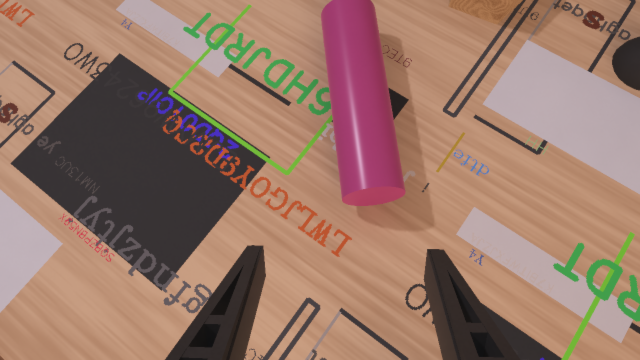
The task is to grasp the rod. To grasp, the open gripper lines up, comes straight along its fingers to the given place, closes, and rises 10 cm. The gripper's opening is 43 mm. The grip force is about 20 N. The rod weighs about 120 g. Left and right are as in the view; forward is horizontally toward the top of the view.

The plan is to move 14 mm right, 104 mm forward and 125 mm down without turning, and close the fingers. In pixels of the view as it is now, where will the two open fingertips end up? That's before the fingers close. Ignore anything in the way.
(328, 120) and (399, 121)

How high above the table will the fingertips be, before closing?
20 mm

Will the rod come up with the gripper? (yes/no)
yes

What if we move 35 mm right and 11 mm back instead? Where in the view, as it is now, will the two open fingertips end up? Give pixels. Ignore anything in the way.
(395, 303) and (566, 308)

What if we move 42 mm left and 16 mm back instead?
(103, 323) and (265, 328)

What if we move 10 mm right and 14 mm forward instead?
(303, 211) and (460, 214)

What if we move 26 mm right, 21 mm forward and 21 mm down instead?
(357, 206) and (491, 209)
